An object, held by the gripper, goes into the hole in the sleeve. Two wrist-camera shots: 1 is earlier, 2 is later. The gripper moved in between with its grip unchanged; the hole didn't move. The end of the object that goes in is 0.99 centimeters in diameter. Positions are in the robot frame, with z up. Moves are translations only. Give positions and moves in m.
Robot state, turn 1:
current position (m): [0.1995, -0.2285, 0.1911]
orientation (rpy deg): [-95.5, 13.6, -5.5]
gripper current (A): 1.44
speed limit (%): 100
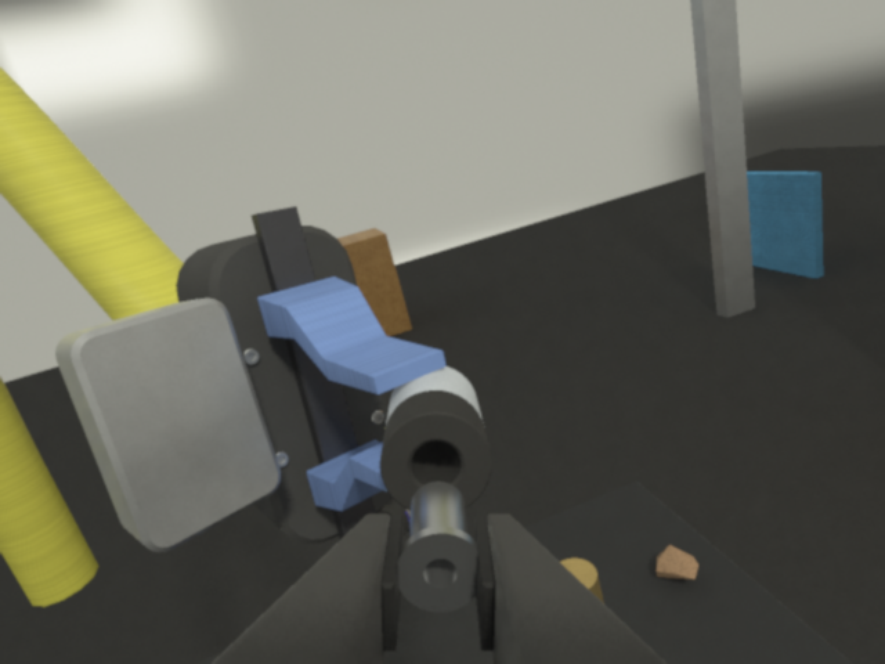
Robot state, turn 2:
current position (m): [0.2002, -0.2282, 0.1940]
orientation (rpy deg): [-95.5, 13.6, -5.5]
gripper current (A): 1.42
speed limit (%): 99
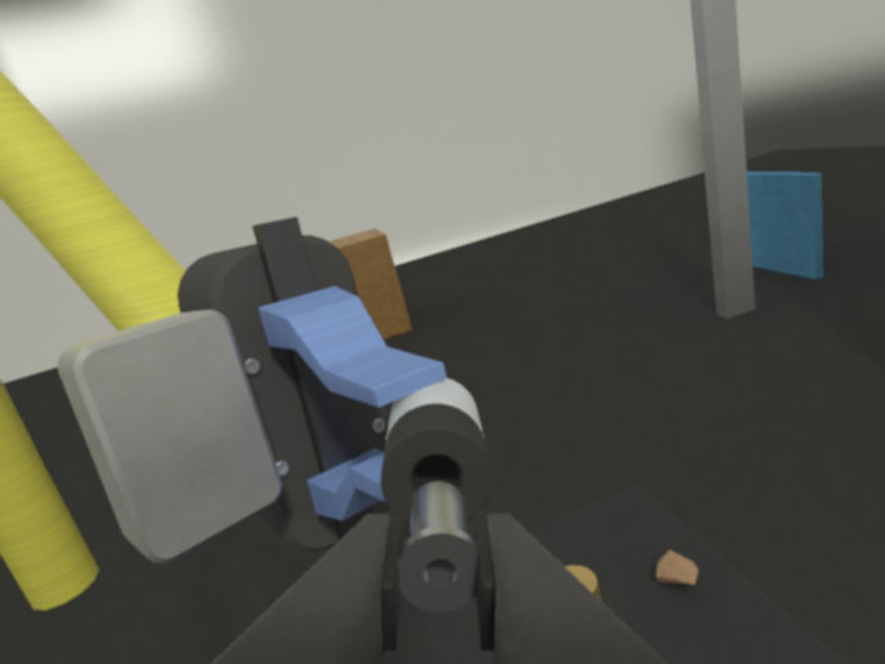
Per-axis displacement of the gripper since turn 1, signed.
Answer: [0.0007, 0.0003, 0.0029]
